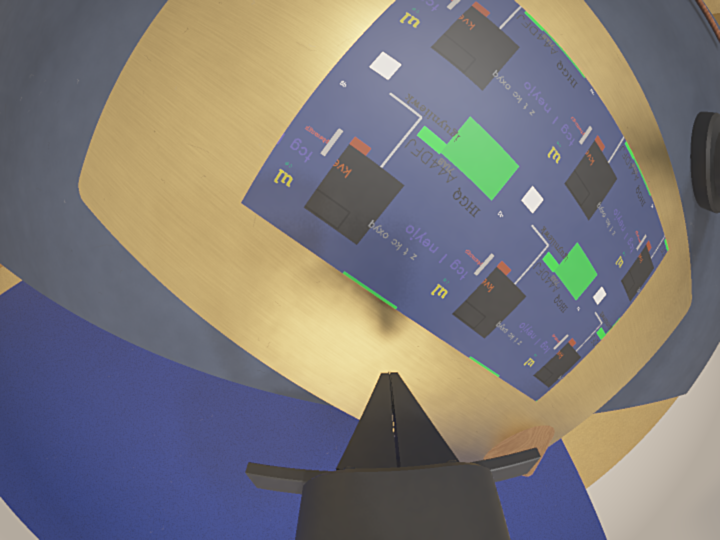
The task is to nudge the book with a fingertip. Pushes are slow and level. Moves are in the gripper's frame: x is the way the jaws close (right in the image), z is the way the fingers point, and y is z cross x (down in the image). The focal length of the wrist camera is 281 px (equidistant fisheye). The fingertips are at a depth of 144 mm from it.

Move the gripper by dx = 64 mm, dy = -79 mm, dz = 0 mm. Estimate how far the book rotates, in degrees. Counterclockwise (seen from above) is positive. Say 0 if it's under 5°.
0
